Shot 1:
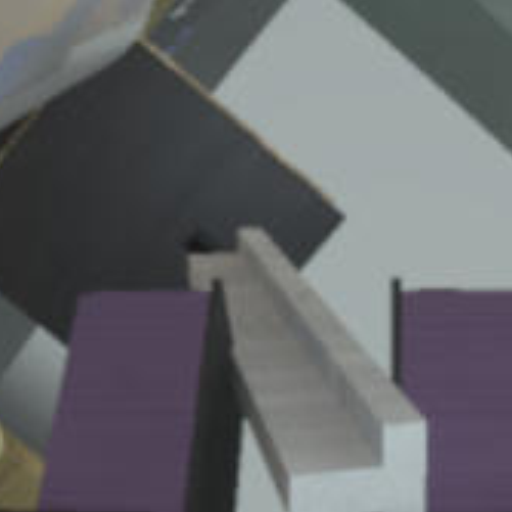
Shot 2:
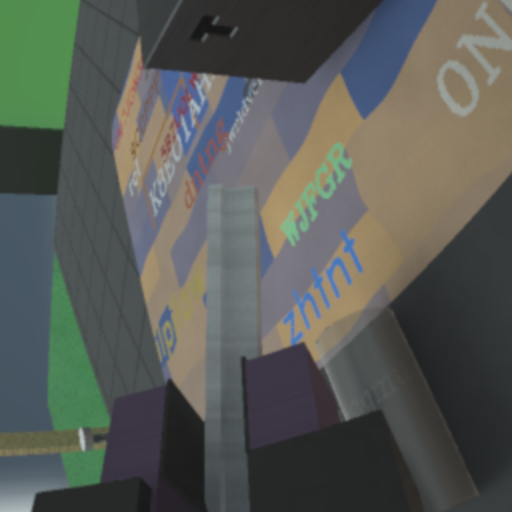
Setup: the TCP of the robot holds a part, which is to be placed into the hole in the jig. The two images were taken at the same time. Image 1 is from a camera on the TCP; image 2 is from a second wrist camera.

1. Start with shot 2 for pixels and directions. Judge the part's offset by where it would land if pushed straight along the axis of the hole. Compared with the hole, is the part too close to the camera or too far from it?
Too far

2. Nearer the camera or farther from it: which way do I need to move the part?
Nearer the camera.

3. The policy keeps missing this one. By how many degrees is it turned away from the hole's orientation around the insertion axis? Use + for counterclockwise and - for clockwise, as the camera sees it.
42°

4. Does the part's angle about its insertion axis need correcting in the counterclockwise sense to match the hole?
No.

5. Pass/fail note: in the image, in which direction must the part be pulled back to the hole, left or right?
Right

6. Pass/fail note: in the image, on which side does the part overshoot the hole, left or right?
Left

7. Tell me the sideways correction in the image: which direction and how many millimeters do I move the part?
Right, 2.2 mm

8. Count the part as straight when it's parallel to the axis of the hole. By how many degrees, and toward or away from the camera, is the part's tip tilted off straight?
4 degrees, away from the camera.

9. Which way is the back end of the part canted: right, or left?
It's canted left.

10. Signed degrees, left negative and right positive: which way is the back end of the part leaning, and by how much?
-9°
